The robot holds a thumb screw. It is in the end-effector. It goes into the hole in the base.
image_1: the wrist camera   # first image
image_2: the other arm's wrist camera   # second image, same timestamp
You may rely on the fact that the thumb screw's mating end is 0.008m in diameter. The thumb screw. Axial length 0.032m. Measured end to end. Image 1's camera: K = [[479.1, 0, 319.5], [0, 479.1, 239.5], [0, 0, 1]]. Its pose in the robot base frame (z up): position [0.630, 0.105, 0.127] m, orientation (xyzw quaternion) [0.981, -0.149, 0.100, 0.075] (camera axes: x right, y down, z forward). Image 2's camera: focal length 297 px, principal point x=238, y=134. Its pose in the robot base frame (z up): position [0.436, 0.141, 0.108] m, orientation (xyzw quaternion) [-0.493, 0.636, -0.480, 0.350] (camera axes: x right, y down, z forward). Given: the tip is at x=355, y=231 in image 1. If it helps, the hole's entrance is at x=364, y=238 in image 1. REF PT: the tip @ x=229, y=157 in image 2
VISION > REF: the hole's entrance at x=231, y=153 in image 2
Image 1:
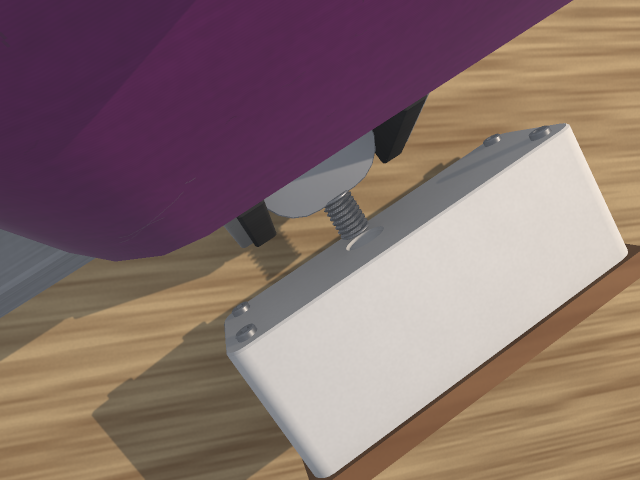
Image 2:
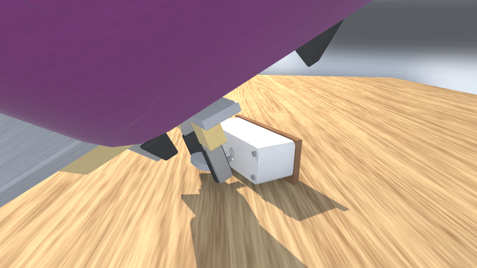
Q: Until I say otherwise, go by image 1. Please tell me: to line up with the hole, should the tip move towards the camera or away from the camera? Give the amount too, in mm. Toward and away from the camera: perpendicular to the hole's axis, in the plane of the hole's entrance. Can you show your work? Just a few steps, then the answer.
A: Image 1: tip at x=355, y=231, hole at x=364, y=238
Image 2: tip at x=229, y=157, hole at x=231, y=153
Let g be the gap along the axis, d the offset away from image 1's camera, and s the offset to the right in image 1
s ≈ -1.0 mm
In image 1 it looks 2.5 mm out along the axis: 0.97 g + 0.26 d = 2.5
In image 2 it looks 3.1 mm across the axis (down is positive): 0.81 d - 0.58 s = 3.1
Solving: g = 1.7 mm, d = 3.1 mm
Answer: Towards, 3.1 mm

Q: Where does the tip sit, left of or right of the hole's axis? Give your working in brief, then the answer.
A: Tip at x=355, y=231, hole at x=364, y=238
Gap along the axis ≈ 1.8 mm
Pushed straight in, it lands at x=359, y=237
Its miss has a component of 4.2 px left
Scale that way ≈ 4.18 px/mm
Offset = 4.2 / 4.18 = 1.0 mm
Answer: Left
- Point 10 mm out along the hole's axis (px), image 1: x=343, y=202
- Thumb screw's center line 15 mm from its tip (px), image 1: x=323, y=179
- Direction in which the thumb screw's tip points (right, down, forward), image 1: [0.52, 0.81, 0.26]
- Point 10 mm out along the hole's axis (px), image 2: x=220, y=155
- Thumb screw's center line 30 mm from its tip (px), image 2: x=196, y=162
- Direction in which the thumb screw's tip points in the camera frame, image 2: [0.84, -0.09, 0.53]
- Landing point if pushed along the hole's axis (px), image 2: x=231, y=157
